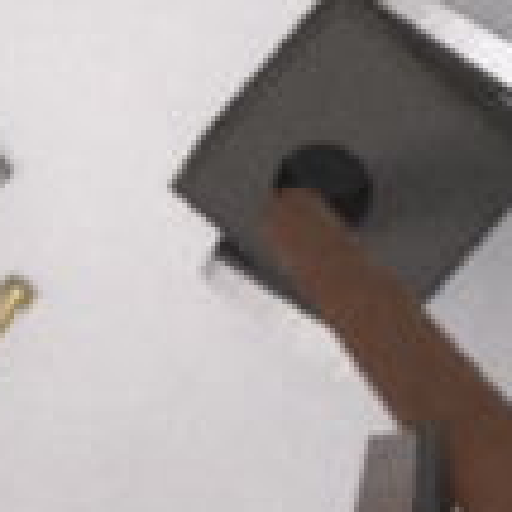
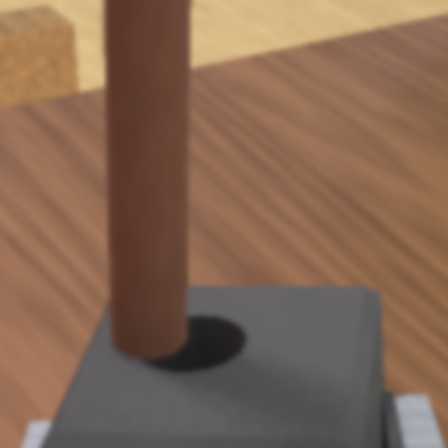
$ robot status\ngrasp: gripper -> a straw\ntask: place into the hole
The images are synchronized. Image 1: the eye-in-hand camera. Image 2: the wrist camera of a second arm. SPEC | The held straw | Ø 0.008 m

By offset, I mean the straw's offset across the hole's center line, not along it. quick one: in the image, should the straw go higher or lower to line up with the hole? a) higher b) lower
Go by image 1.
a
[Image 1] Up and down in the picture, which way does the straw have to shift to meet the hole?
Up
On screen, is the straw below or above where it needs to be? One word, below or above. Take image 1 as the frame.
below
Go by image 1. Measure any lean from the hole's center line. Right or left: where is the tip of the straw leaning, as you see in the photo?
left
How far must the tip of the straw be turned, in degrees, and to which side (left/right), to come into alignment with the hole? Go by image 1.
11 degrees, right
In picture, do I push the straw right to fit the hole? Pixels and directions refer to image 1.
Yes
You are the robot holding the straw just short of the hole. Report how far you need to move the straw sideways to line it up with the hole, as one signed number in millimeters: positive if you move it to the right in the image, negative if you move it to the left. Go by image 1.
+3 mm
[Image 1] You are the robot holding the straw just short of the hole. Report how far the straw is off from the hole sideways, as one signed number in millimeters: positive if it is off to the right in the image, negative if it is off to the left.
-3 mm
